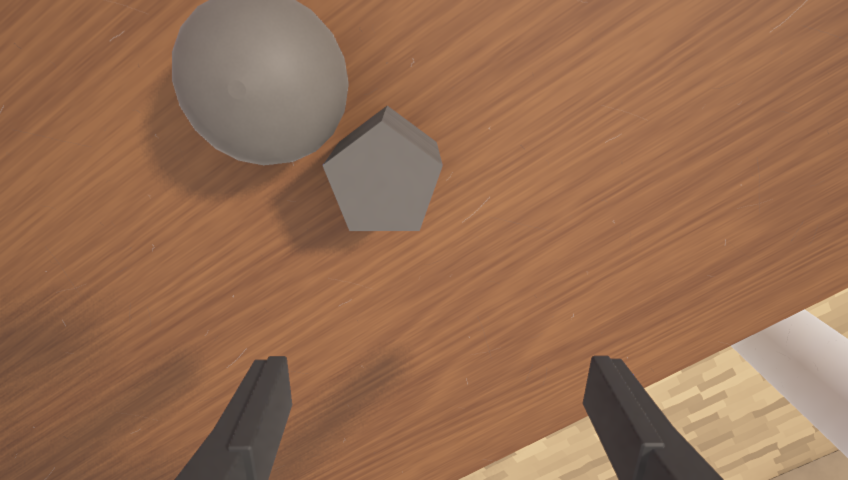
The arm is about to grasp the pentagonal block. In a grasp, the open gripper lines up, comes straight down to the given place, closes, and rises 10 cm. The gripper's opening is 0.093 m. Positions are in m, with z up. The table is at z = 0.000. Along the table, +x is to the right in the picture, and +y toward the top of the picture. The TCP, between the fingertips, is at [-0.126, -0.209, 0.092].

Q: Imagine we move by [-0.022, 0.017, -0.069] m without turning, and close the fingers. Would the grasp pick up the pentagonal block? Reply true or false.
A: false

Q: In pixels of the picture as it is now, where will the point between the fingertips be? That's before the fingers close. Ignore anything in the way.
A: [380, 242]

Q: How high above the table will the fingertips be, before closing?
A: 0.023 m
